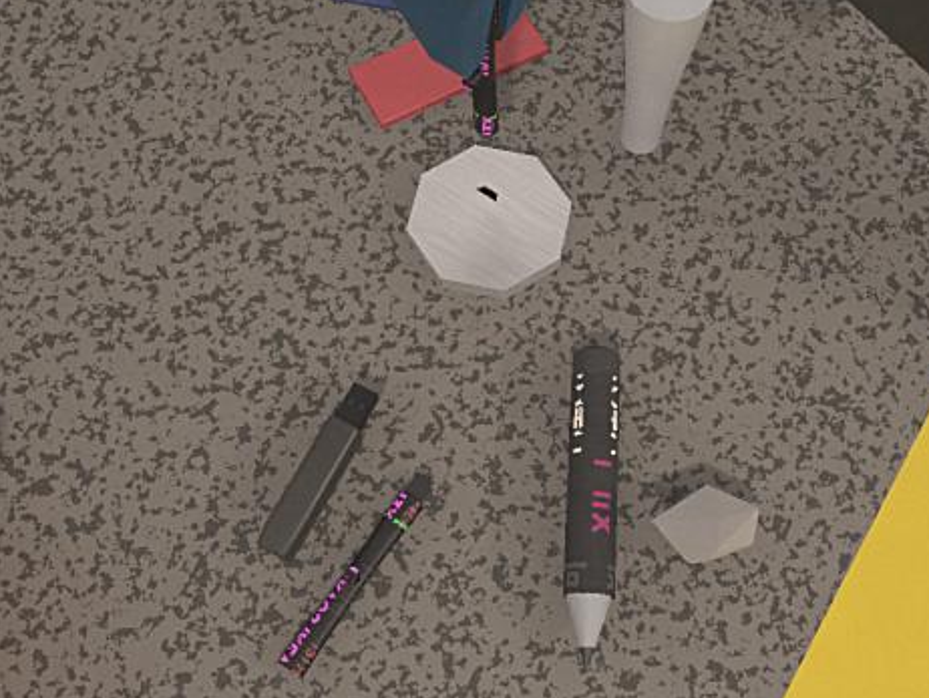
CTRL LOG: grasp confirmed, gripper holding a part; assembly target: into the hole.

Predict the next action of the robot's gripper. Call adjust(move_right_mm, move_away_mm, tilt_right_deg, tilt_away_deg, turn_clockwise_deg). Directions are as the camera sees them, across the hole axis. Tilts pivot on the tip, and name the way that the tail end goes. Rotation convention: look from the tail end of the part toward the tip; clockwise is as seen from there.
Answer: adjust(0.0, 0.0, 0, 0, 0)

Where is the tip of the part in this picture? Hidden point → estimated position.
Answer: (486, 138)

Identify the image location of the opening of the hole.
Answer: (488, 192)

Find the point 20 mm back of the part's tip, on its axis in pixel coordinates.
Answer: (484, 97)

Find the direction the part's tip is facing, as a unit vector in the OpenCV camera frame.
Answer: [-0.03, 0.36, 0.93]

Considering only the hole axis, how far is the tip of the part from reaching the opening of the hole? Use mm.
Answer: 30.0 mm

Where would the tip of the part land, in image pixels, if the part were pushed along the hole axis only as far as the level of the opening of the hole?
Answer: (488, 192)

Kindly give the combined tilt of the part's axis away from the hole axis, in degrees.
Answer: 0
